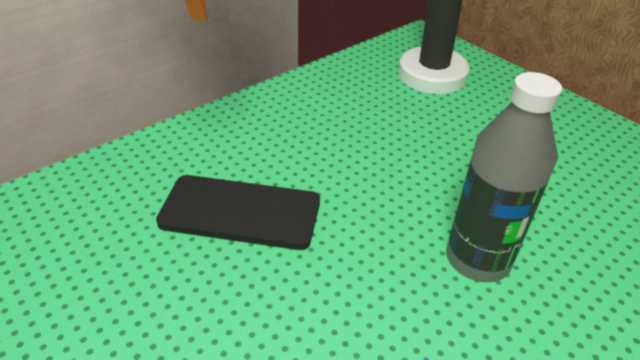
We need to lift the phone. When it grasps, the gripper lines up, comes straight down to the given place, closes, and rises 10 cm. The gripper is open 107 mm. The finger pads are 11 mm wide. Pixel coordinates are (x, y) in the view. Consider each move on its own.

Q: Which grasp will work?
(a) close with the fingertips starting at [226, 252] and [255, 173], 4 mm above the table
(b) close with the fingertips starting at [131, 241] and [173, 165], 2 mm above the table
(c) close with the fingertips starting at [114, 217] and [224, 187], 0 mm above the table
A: (a)

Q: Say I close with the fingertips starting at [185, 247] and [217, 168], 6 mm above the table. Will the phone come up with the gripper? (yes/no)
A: yes

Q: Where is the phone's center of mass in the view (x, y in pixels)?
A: [240, 210]

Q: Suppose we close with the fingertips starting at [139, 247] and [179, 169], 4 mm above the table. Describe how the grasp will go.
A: A finger catches its edge, and pushes it aside.

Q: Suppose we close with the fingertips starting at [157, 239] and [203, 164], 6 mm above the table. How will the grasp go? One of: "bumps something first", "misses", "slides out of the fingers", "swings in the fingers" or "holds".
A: holds

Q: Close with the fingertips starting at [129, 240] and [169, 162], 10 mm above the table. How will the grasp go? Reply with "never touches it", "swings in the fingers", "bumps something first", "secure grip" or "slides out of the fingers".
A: never touches it
